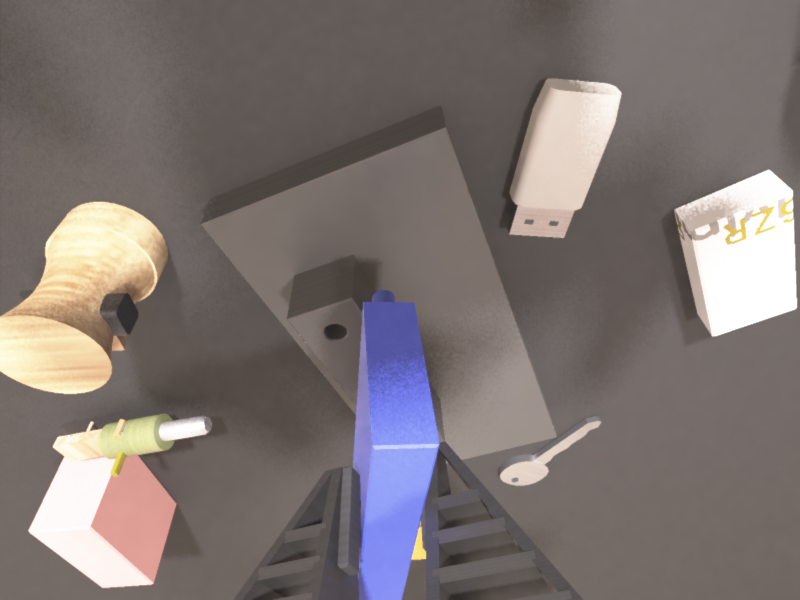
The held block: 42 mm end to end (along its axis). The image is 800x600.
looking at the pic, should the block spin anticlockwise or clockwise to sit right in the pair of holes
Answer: anticlockwise
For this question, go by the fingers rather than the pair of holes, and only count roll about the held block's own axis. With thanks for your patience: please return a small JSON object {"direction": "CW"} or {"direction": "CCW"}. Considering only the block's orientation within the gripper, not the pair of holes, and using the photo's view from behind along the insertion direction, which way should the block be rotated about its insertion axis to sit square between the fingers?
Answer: {"direction": "CCW"}
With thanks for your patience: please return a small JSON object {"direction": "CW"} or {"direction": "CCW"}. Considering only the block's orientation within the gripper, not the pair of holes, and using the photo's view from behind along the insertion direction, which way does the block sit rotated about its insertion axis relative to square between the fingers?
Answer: {"direction": "CW"}
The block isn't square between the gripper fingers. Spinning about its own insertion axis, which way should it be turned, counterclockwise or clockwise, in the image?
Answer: counterclockwise
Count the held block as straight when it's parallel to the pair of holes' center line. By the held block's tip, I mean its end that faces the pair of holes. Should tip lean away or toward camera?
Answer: toward
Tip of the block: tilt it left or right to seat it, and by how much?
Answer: Right by 3°
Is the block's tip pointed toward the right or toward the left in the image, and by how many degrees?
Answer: Toward the left, 3°
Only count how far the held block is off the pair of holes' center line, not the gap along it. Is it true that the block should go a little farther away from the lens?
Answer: Yes
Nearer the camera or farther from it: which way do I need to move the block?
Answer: Farther from it.
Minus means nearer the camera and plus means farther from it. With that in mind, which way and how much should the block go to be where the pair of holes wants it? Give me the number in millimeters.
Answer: +9 mm
